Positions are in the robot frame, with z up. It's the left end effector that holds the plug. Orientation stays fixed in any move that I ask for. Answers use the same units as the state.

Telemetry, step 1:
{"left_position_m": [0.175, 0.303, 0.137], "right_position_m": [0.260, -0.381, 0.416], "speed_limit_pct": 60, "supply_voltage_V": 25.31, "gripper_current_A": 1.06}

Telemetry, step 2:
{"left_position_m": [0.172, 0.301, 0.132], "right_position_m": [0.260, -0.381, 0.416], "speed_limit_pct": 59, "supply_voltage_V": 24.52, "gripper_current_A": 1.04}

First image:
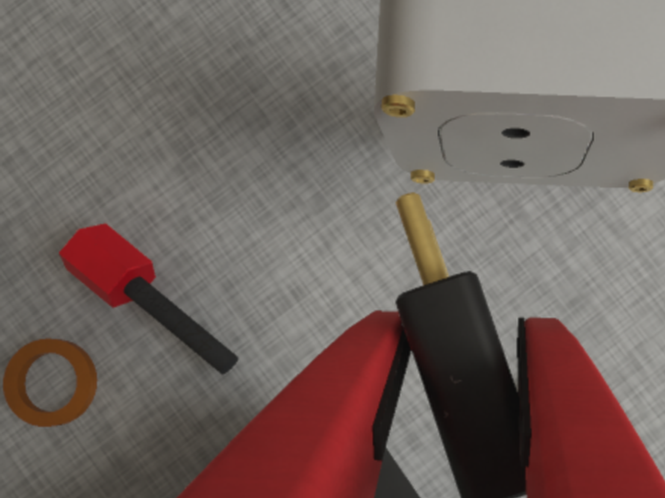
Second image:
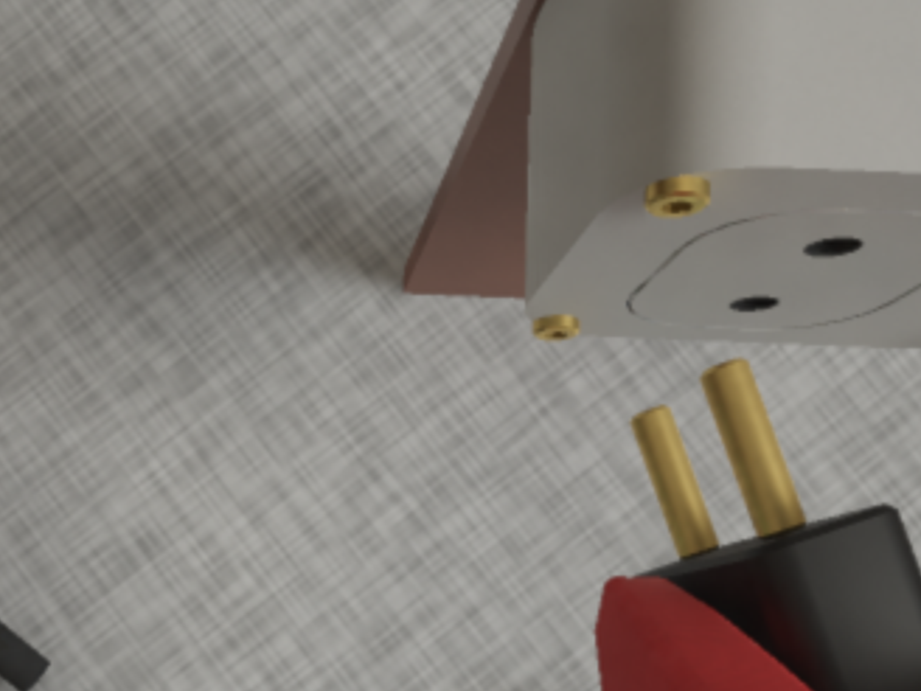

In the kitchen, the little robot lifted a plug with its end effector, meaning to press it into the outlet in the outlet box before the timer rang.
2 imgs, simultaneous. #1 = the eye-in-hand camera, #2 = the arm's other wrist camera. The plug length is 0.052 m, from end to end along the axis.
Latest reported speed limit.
59%
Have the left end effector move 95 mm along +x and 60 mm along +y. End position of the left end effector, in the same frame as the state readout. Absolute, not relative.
[0.267, 0.361, 0.132]
